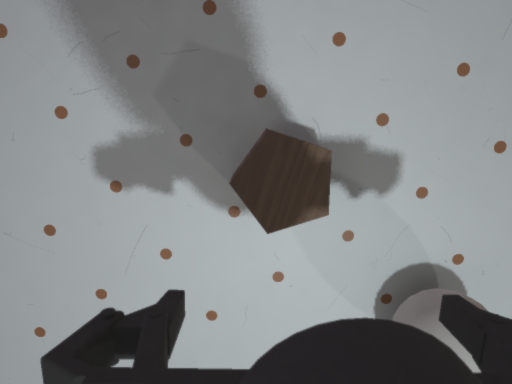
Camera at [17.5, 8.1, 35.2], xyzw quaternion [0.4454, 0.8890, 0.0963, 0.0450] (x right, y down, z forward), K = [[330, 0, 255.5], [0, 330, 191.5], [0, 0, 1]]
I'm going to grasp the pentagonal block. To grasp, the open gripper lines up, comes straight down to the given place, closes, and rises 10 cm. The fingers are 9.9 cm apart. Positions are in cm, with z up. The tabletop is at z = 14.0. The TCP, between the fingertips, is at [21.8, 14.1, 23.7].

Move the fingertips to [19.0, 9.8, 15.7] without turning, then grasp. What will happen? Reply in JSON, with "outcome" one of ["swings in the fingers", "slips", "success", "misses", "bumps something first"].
{"outcome": "success"}

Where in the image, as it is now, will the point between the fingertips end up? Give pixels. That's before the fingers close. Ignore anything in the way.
[262, 158]

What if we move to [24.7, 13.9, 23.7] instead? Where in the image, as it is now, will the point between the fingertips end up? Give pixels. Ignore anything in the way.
[263, 355]

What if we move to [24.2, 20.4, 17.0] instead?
[348, 330]

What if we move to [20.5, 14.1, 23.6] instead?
[333, 280]

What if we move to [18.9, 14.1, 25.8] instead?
[384, 274]

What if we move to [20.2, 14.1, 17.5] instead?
[311, 225]

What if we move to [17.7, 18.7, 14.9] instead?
[384, 222]

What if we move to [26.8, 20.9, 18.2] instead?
[332, 376]
